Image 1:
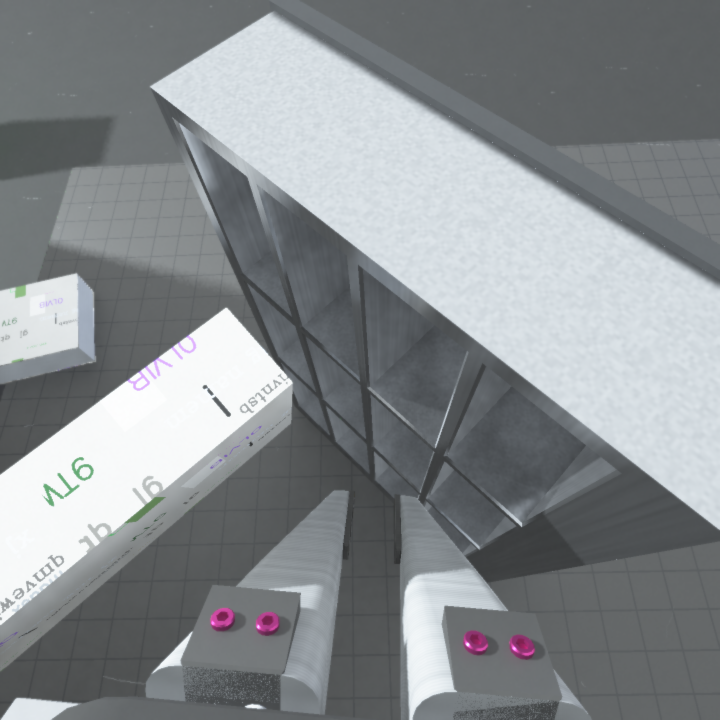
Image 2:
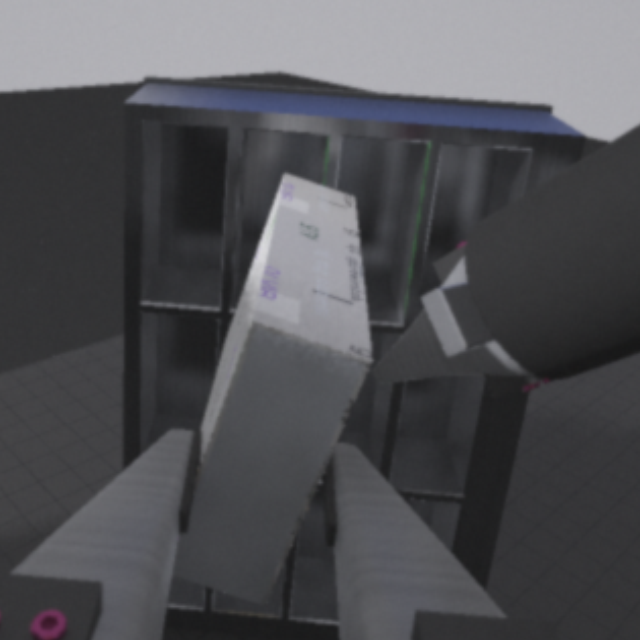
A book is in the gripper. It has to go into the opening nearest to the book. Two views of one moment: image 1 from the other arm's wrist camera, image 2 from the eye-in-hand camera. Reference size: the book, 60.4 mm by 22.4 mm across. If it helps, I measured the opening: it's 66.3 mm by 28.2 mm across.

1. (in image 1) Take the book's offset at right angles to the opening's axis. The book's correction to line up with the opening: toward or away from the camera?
Toward
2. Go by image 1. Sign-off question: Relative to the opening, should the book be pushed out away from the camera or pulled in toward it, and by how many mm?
In toward the camera, 3 mm
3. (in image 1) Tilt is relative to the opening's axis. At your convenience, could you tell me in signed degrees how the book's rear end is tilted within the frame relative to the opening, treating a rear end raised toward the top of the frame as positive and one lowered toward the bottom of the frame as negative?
+2°
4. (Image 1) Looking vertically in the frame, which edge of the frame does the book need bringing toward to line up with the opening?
The top edge
